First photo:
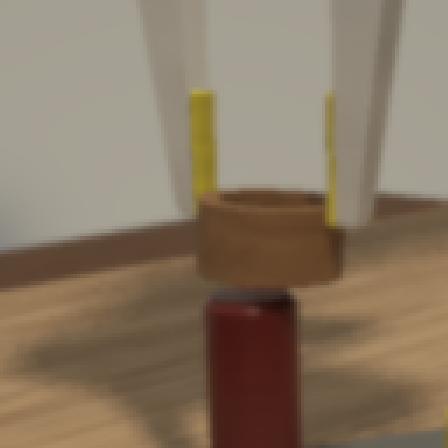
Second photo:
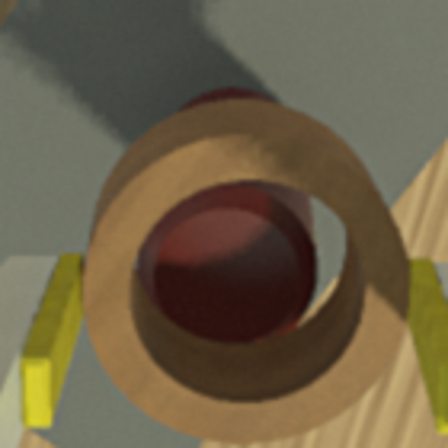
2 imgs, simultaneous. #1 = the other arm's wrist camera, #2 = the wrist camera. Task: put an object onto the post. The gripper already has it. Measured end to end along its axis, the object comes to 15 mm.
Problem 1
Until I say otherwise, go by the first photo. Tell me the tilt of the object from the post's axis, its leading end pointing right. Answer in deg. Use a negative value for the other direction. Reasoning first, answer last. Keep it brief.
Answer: Leading end at (269, 272)
10 mm back along its center line: (271, 223)
If it were straight, that would be at (267, 223)
The difference has a component of 3.6 px right
At about 5.02 px/mm, that's 3.6 / 5.02 = 0.7 mm
Its back end leans asin(0.7 / 10) = 4° that way, so its leading end points left
Answer: -4
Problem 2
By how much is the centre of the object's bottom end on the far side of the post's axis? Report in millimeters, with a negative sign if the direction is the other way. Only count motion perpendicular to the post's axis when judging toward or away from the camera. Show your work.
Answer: The first photo: leading end at (269, 272), post at (250, 293)
The second photo: leading end at (239, 244), post at (226, 278)
Let g be the gap along the axis, d the offset away from the first photo's camera, and s the offset to the right in the first photo
s ≈ 4.0 mm
In the first photo it looks 4.1 mm out along the axis: 0.98 g + 0.22 d = 4.1
In the second photo it looks -3.5 mm out along the axis: 0.36 g - 0.74 d - 0.57 s = -3.5
Solving: g = 3.4 mm, d = 3.3 mm
Answer: 3.3
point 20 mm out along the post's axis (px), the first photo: (246, 194)
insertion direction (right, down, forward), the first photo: [0.05, 0.96, 0.27]
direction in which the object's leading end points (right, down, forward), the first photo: [-0.02, 0.96, 0.28]
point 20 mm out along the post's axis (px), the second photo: (222, 357)
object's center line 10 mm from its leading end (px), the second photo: (245, 276)
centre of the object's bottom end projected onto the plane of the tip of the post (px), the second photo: (239, 233)
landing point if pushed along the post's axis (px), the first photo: (269, 288)
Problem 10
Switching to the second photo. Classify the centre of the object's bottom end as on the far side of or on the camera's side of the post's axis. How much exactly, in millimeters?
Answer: 5.1 mm to the camera's side
